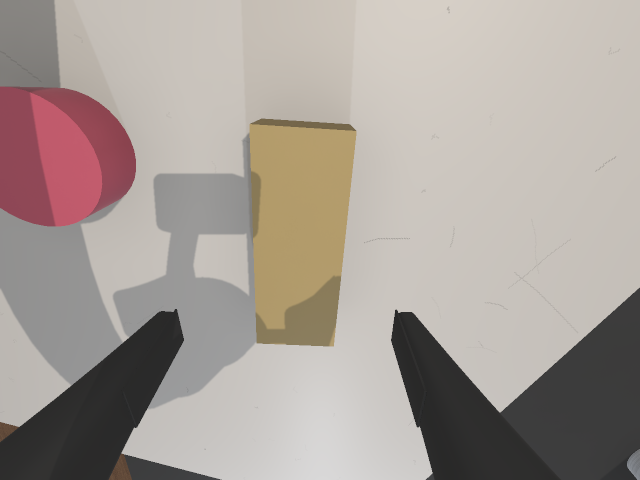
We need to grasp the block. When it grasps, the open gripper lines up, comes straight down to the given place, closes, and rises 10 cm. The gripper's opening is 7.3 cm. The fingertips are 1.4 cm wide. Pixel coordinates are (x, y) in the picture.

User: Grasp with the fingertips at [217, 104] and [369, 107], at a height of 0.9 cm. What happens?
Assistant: A finger catches its edge, and pushes it aside.
